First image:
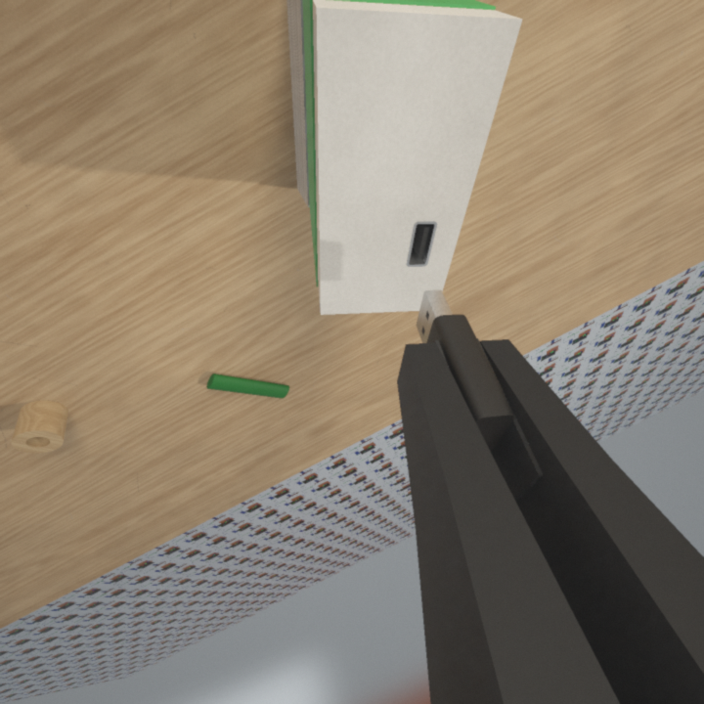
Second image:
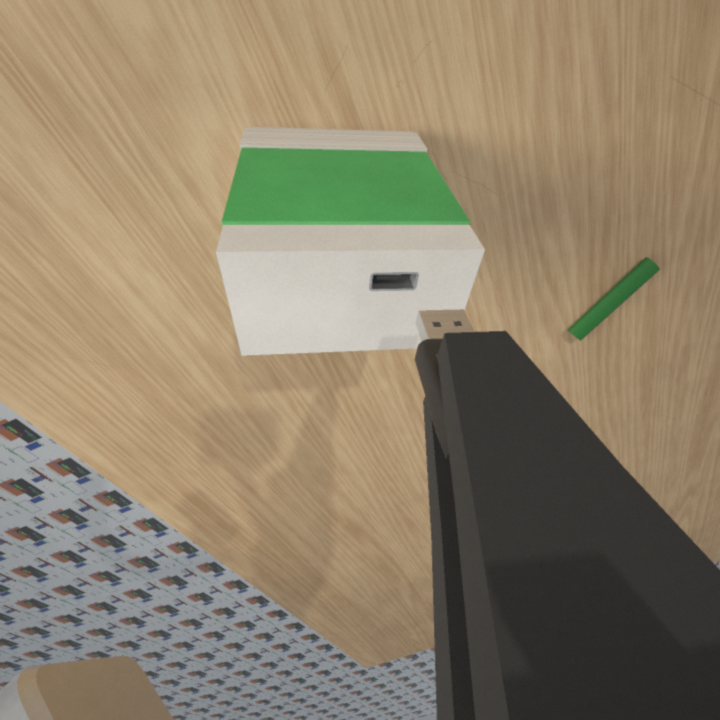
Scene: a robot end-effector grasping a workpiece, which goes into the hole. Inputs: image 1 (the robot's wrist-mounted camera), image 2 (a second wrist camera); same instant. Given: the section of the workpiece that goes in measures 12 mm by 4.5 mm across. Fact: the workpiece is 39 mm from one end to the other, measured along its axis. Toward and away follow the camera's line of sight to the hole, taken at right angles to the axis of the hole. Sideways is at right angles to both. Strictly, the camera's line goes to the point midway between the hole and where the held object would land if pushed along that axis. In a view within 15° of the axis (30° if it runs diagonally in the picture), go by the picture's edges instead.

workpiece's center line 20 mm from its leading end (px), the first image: [451, 366]
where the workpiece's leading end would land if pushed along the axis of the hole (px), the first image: [414, 273]
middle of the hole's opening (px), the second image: [393, 281]
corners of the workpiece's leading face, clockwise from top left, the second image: [418, 309], [464, 308], [459, 321], [415, 323]
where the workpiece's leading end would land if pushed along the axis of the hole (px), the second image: [425, 281]
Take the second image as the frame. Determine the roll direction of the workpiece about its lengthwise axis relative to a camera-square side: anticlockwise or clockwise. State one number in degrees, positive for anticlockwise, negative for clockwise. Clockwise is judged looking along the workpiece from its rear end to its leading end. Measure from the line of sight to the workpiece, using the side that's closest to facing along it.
-28
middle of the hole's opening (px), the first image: [421, 245]
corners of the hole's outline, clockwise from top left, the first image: [416, 223], [435, 223], [425, 264], [408, 264]
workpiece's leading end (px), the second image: [439, 316]
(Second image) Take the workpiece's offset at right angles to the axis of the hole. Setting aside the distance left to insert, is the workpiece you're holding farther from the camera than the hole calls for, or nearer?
Farther
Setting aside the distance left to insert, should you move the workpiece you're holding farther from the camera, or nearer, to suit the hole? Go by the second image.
Nearer
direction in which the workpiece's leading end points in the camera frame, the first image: [-0.13, -0.74, 0.66]
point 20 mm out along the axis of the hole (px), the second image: [408, 330]
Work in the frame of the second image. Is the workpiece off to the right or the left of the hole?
It's off to the right.
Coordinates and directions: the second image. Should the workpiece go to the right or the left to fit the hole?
It should go to the left.
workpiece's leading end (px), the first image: [428, 307]
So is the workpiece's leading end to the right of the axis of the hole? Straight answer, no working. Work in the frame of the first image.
no
